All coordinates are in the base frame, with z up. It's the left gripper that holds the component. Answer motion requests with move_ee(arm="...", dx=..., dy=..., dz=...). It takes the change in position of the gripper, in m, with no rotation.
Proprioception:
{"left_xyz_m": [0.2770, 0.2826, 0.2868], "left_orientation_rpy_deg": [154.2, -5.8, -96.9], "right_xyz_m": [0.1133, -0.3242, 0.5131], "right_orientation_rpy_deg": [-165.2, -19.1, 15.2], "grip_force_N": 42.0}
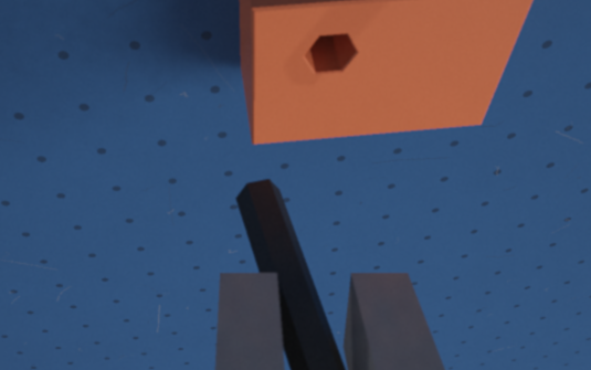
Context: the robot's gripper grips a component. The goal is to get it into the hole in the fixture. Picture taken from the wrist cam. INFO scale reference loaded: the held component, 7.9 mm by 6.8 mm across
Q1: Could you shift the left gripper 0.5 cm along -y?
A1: move_ee(arm="left", dx=0.0000, dy=-0.0050, dz=0.0000)
